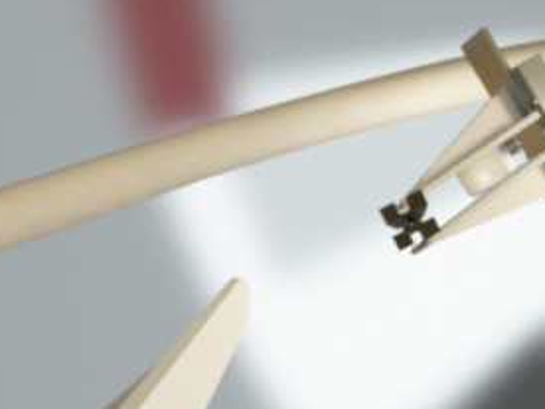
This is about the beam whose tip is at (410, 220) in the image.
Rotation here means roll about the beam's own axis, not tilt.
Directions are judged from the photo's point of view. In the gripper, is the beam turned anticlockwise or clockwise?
Clockwise
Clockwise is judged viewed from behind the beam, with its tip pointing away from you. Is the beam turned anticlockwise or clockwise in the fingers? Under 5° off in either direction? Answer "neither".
Anticlockwise
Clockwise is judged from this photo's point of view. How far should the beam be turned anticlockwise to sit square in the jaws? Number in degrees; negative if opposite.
7.3
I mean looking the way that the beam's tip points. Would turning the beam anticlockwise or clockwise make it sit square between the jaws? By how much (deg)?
Clockwise, 7.3°
